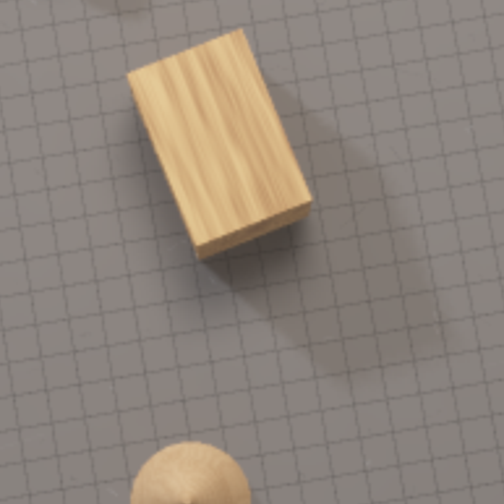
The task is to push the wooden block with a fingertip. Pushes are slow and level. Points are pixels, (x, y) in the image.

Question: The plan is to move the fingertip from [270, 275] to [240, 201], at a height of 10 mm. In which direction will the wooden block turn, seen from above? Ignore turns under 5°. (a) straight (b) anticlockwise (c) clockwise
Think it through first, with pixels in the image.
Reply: In the image, it goes mostly up.
The center of mass is at [219, 146]. Projected to the push's height, it's at [220, 151].
The push's line passes through the center of mass.
Pushing up, through the center of mass, slides it with almost no turn.
Answer: a
